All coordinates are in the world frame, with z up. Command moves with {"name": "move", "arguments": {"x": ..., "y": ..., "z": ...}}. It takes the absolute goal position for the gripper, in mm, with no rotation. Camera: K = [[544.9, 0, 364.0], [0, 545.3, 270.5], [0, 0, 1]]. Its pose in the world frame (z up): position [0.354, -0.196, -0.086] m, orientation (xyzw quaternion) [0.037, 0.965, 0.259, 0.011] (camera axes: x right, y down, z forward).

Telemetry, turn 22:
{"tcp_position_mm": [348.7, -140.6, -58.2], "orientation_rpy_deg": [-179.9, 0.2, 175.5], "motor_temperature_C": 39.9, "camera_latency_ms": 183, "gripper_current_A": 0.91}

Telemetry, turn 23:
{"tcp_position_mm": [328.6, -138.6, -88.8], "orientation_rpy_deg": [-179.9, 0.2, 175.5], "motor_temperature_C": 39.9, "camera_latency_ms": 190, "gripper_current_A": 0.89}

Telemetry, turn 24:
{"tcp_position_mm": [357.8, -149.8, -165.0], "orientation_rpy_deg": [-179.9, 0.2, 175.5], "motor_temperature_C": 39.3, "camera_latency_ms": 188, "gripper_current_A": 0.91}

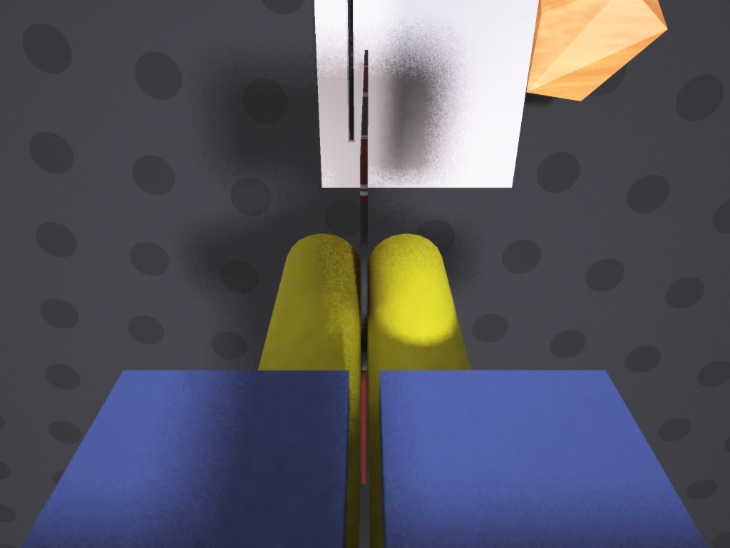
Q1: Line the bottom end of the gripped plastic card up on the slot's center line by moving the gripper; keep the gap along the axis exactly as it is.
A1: {"name": "move", "arguments": {"x": 360.3, "y": -175.1, "z": -165.0}}

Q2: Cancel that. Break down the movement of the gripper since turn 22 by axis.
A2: [9.1, -9.2, -106.8]
